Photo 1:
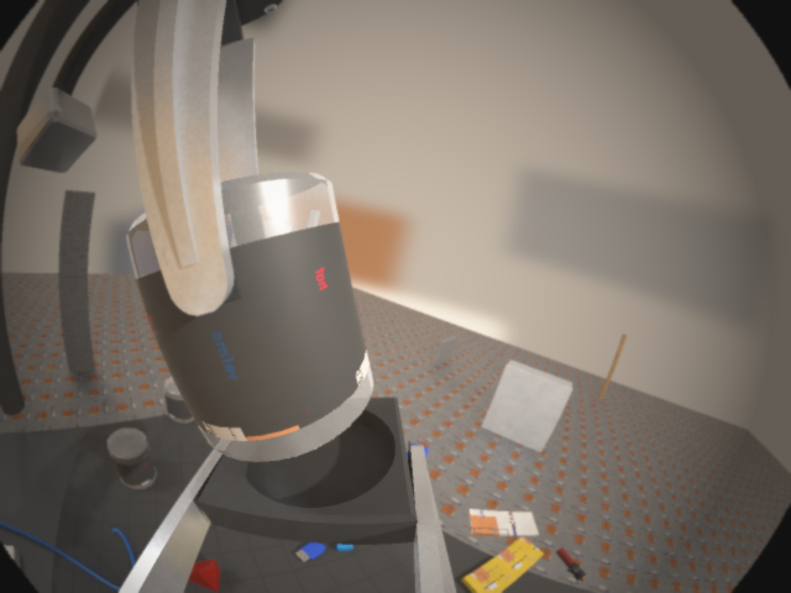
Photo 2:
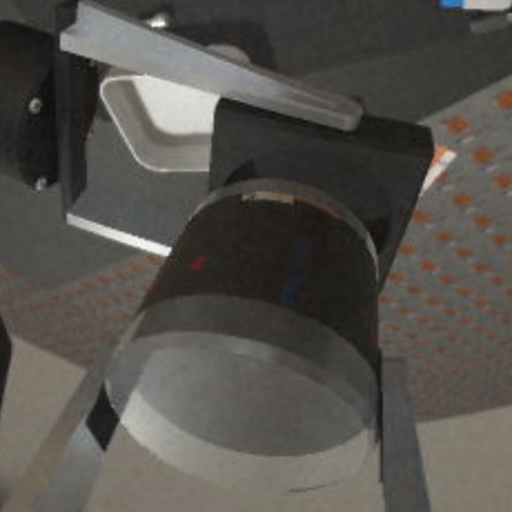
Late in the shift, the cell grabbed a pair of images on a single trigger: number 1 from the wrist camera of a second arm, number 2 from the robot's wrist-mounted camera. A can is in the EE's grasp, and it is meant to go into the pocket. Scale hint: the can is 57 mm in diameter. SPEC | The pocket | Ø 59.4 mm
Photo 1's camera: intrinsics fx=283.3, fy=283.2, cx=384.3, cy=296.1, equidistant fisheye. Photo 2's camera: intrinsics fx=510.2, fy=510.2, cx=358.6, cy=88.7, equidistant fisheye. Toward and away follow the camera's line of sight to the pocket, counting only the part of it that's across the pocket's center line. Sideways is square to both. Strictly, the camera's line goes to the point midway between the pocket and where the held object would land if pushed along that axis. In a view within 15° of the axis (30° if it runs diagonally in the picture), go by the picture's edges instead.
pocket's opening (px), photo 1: (315, 444)
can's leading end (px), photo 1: (286, 399)
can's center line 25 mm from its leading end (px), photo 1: (259, 328)
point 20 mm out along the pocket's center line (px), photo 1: (307, 401)
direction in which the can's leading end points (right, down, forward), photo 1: [0.17, 0.94, 0.28]
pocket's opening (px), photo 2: (304, 221)
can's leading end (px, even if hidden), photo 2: (279, 261)
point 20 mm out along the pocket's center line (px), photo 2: (298, 265)
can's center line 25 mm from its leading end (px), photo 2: (264, 319)
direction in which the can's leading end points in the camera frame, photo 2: [0.02, -0.31, 0.95]
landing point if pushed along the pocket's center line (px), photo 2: (288, 206)
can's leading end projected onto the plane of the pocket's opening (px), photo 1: (298, 455)

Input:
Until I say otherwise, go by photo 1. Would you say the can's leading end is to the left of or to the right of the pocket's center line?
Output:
left

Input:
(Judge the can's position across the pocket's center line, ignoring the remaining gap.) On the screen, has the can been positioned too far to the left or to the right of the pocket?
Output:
It has been positioned too far to the left.

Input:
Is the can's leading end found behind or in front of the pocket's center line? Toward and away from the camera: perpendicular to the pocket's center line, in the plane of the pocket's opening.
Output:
in front

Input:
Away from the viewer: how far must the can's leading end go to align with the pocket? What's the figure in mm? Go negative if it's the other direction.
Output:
4

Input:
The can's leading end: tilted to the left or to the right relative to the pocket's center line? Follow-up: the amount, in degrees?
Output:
10° right

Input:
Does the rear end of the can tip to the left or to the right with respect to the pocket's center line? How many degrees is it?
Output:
10° left
